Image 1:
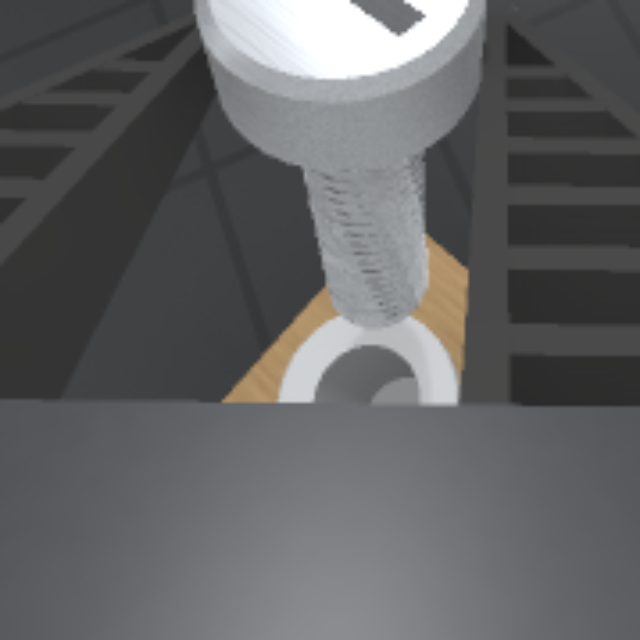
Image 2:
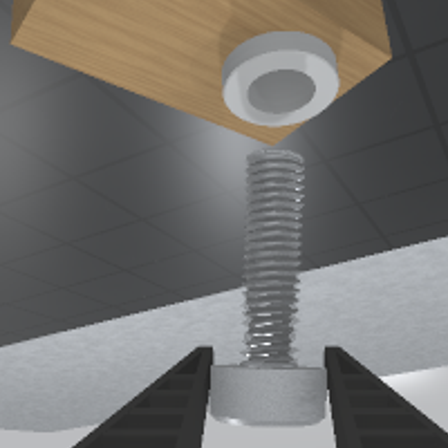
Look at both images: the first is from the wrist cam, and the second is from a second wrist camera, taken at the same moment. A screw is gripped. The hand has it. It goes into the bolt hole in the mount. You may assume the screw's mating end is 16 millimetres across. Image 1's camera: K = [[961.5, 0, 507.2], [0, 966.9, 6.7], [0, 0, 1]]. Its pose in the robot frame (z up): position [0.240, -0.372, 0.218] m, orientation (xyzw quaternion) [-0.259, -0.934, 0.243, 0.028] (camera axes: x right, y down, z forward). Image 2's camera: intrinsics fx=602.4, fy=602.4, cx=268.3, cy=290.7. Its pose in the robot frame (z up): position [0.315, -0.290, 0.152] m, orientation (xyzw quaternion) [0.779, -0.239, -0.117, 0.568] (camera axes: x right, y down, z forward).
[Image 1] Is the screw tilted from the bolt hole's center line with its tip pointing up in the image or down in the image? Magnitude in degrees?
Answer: Down, 14 degrees

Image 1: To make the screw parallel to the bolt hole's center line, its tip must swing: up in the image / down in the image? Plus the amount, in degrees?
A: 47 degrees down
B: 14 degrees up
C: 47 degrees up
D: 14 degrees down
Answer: B

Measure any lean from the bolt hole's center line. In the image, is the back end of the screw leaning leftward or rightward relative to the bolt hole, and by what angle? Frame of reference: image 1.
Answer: Rightward, 7°

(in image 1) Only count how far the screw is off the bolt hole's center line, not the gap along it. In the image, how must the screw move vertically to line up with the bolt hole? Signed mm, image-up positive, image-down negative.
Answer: -16.7 mm

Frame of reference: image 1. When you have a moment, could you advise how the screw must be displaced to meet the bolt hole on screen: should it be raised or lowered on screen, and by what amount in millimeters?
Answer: Lowered, 16.7 mm

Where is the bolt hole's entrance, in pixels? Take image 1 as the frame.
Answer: (366, 402)

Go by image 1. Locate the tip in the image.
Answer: (378, 282)

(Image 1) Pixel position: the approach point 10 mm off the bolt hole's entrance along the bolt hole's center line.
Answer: (352, 394)

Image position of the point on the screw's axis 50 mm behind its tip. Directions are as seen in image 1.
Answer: (355, 91)

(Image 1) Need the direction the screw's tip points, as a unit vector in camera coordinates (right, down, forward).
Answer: [-0.05, 0.67, 0.74]

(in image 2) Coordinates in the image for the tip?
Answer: (275, 157)

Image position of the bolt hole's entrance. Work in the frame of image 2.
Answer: (281, 92)

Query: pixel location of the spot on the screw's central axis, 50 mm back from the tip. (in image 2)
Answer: (269, 343)

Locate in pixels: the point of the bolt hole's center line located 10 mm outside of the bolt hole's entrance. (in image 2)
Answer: (285, 127)

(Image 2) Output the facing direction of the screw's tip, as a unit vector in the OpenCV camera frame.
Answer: [0.03, -1.00, 0.09]

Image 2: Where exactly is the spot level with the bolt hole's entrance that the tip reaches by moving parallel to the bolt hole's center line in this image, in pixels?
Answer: (272, 132)

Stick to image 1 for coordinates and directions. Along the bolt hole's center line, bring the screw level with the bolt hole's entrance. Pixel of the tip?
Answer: (387, 293)

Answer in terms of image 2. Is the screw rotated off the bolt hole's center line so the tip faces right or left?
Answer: Right

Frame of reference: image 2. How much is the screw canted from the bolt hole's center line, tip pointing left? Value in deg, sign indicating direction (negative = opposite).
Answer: -8

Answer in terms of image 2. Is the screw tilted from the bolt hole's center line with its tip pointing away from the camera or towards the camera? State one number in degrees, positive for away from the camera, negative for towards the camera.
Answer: -14
